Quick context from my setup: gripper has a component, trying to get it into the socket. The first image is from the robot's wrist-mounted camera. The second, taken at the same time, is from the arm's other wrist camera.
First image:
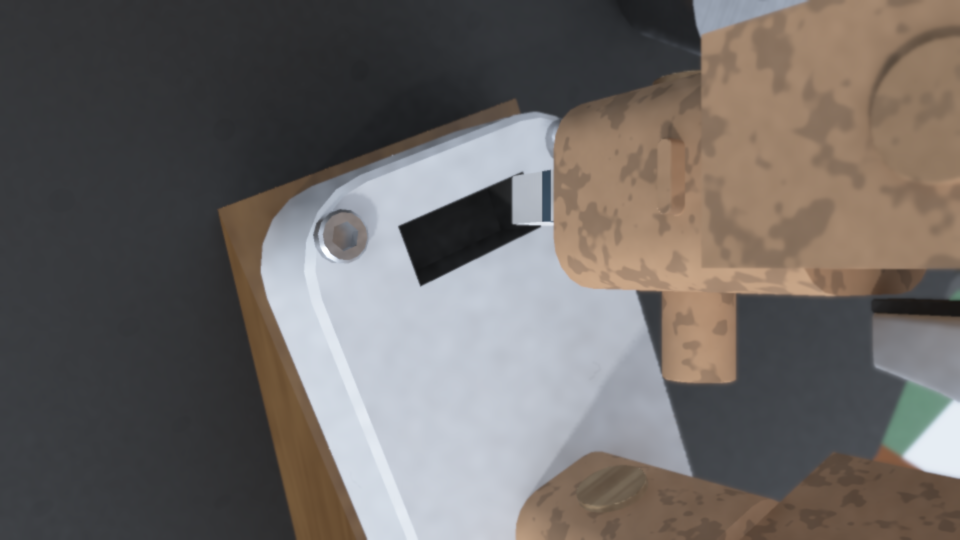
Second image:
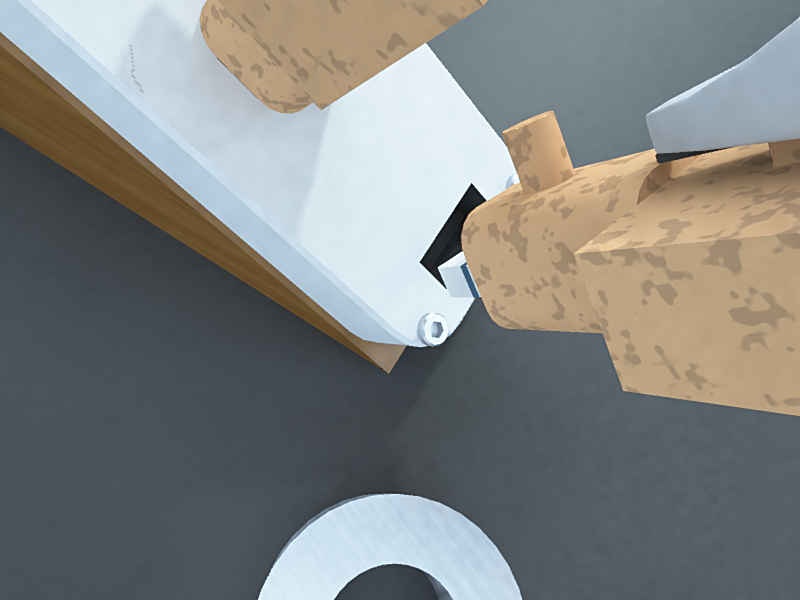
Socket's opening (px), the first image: [473, 226]
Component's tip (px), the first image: [568, 204]
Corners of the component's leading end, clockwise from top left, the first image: [512, 178], [620, 186], [620, 227], [512, 223]
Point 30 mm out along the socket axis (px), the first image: [649, 211]
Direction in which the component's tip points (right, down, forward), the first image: [-0.55, 0.00, 0.83]
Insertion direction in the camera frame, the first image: [-0.55, 0.00, 0.83]
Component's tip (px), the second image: [478, 258]
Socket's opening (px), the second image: [459, 235]
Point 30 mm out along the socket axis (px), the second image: [592, 214]
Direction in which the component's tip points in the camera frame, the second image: [-0.55, 0.00, 0.83]
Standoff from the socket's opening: 10.5 mm
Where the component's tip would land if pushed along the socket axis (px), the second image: [439, 262]
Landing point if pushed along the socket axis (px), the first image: [516, 209]
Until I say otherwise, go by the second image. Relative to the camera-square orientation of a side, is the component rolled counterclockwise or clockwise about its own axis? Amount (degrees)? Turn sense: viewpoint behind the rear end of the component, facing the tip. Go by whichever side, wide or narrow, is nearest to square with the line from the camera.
Counterclockwise, 22 degrees
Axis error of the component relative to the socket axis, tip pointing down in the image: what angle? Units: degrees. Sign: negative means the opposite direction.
0
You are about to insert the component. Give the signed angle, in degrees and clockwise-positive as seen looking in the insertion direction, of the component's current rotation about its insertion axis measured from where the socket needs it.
+23°
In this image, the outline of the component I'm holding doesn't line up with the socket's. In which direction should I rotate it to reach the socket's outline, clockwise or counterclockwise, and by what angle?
Counterclockwise, 23°.
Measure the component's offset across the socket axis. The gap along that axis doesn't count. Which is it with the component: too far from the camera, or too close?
Too close to the camera, 5.4 mm.
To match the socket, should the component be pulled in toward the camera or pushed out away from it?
Pushed out
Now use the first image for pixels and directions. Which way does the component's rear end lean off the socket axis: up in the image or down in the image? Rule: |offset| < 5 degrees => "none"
none
